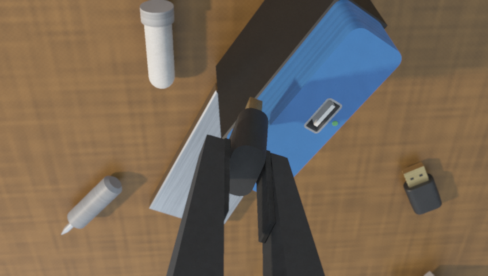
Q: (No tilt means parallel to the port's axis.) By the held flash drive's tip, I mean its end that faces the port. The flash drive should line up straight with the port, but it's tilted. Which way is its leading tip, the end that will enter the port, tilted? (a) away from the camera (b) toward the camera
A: a

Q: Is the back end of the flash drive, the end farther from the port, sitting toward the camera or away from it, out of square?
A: Toward the camera

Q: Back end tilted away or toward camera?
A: toward

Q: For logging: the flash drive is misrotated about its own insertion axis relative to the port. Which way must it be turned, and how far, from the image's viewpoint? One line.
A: clockwise 15 degrees

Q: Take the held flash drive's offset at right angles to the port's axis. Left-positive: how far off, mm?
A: 23 mm

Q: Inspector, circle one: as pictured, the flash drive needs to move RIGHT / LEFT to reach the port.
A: Right

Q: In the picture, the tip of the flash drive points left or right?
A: right

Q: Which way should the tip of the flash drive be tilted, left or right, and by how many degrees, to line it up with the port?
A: Left, 7 degrees

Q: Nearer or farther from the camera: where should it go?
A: farther
